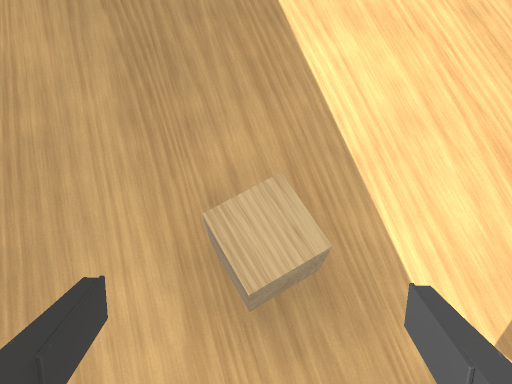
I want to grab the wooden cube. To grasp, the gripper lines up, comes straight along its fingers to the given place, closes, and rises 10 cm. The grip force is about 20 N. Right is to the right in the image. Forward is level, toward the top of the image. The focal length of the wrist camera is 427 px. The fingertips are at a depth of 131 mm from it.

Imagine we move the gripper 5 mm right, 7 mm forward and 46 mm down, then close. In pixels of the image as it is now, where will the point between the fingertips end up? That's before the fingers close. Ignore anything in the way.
(268, 304)

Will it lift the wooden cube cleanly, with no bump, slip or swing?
No
